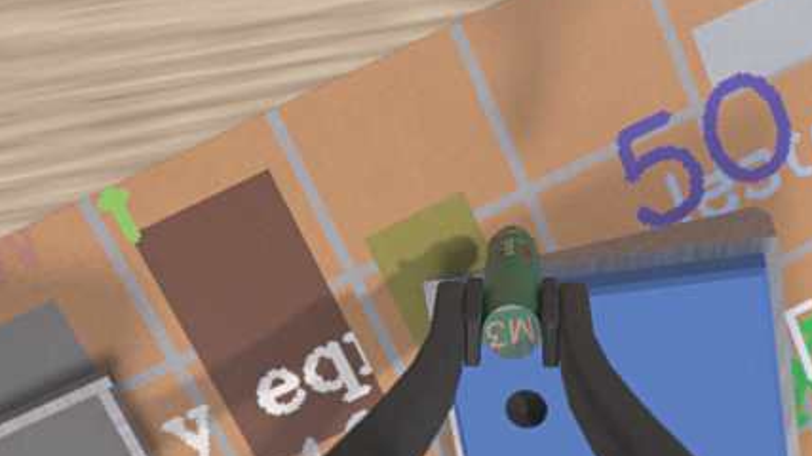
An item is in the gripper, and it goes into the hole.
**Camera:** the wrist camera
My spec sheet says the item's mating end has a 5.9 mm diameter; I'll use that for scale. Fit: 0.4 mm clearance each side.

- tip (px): x=512, y=243
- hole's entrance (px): x=526, y=409
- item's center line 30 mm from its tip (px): x=512, y=317
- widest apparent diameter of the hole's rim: 43 px
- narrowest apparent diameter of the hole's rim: 39 px
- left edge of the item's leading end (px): x=493, y=239
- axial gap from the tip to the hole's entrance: 2 mm
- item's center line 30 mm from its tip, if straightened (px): x=492, y=315
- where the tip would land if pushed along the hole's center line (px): x=514, y=239
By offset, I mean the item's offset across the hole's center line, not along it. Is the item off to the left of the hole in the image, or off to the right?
It's off to the left.
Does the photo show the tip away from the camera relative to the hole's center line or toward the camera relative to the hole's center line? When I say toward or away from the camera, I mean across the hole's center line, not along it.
toward
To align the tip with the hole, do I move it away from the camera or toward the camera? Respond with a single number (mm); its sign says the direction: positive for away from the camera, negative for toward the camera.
27
